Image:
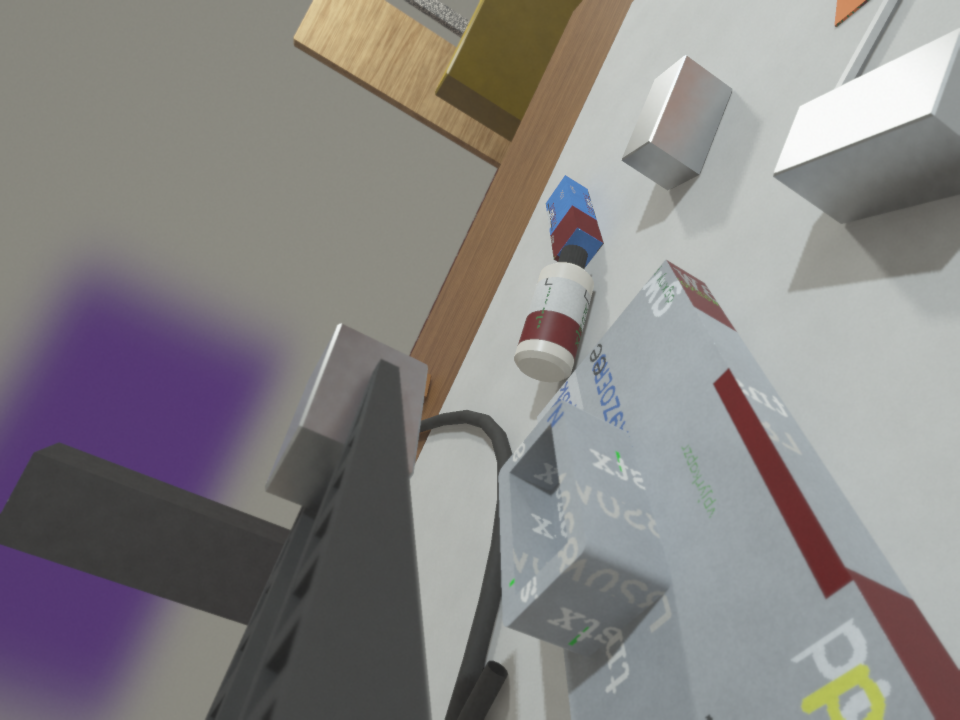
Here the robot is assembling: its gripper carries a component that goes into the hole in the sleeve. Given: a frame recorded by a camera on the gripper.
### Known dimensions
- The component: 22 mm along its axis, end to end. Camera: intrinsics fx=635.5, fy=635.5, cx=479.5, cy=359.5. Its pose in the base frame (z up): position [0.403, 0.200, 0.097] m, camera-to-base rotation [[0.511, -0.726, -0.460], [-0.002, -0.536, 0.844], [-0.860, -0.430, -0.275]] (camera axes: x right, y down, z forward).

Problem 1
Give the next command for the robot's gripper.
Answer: Move the component 2.2 mm to the near side. Then slide it straight in.

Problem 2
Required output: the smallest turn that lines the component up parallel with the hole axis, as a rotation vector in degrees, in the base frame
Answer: [0, 0, 0]

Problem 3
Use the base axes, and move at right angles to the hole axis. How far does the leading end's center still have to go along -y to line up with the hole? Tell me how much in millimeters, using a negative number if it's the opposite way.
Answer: 1.9

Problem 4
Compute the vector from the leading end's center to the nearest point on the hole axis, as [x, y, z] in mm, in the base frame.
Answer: [1.1, -1.9, 0.0]

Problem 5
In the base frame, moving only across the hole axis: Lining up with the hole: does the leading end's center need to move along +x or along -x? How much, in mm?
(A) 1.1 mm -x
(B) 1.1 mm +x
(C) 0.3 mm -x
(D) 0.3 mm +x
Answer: B

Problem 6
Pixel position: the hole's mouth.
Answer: (534, 502)

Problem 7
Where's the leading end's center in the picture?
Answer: (402, 442)

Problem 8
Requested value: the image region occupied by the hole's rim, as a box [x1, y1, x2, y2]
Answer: [509, 422, 568, 596]

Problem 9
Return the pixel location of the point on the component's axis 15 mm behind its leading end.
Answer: (337, 413)

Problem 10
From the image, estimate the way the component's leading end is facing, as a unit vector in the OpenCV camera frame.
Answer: [0.86, 0.43, 0.27]

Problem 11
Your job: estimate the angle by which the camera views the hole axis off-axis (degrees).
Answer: 64

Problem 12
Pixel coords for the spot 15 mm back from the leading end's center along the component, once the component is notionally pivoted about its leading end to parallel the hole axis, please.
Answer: (337, 413)

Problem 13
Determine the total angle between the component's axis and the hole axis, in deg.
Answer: 0

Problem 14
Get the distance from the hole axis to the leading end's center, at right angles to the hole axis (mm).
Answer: 2.2
